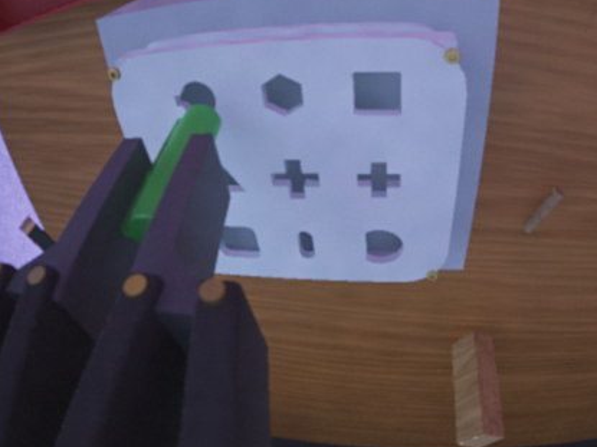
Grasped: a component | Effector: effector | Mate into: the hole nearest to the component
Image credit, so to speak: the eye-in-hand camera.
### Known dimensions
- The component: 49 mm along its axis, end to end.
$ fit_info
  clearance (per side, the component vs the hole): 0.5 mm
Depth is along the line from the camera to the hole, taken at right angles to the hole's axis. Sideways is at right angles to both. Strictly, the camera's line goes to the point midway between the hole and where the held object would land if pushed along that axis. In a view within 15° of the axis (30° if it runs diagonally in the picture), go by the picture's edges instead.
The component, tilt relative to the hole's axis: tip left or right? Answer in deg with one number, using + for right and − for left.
-7

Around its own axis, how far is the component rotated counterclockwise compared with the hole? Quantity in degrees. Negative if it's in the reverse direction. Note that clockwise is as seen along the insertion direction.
-1

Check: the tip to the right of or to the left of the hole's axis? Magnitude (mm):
5.9 mm right

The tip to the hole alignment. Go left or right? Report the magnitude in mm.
5.9 mm left

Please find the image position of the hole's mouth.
(197, 99)

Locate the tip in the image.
(203, 120)

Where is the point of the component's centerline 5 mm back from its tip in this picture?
(198, 129)

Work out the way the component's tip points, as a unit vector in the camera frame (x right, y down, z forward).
[0.00, -0.68, 0.74]

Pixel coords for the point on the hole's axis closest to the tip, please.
(185, 113)

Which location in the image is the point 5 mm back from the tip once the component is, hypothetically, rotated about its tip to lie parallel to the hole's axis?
(197, 127)

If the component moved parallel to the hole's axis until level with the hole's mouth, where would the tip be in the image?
(213, 106)
